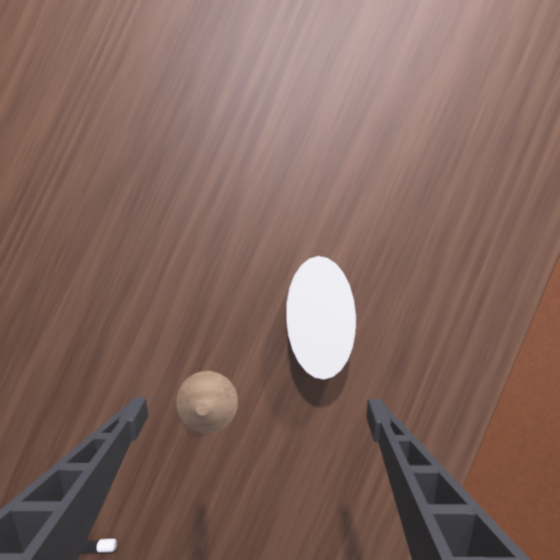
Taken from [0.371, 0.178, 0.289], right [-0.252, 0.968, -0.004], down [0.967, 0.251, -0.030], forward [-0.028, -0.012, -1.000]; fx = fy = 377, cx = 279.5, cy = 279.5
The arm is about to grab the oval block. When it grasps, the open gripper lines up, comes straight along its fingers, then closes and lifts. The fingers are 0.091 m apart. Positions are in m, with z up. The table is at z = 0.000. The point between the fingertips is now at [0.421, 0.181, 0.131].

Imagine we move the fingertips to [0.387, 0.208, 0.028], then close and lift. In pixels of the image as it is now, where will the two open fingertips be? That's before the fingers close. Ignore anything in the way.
[251, 323] and [383, 324]

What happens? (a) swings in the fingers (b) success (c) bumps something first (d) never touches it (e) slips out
b
